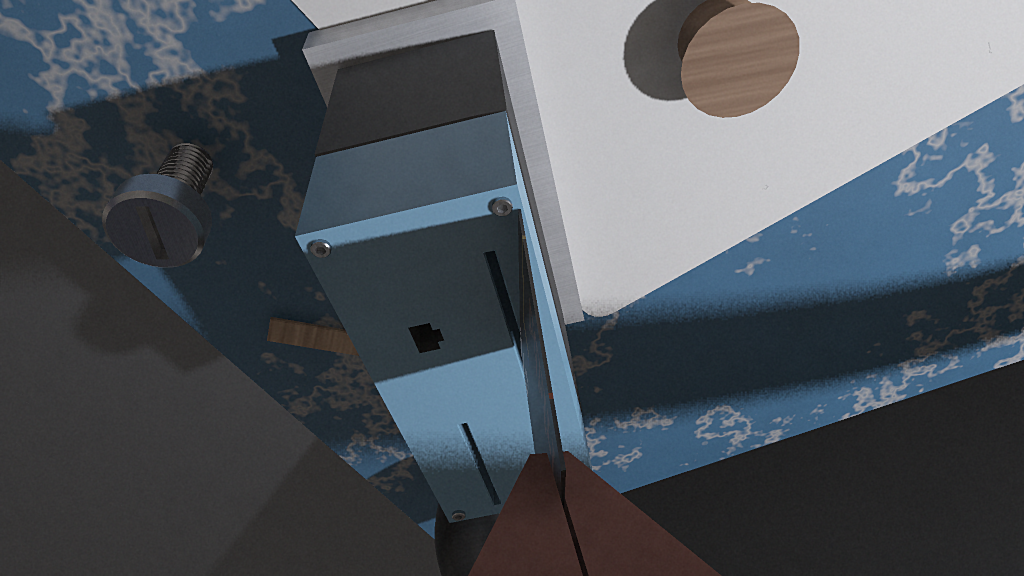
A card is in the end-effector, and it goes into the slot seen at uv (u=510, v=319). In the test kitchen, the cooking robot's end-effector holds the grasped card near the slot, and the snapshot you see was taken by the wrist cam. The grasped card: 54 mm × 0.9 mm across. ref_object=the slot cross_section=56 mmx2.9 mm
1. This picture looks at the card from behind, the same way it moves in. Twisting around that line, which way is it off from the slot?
Clockwise.
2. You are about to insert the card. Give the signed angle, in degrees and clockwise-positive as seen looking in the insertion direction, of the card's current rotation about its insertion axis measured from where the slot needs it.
+11°
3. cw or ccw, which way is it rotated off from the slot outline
cw
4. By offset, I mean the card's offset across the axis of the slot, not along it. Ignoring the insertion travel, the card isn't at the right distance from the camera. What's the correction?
Move it farther from the camera.
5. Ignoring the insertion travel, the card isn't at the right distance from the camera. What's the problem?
It's too close to the camera.
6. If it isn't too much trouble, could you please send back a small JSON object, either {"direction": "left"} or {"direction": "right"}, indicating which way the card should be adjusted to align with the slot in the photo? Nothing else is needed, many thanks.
{"direction": "left"}
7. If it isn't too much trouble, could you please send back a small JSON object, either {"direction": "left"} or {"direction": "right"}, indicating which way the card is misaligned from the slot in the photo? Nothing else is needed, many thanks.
{"direction": "right"}
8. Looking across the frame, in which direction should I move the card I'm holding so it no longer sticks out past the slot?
To the left.
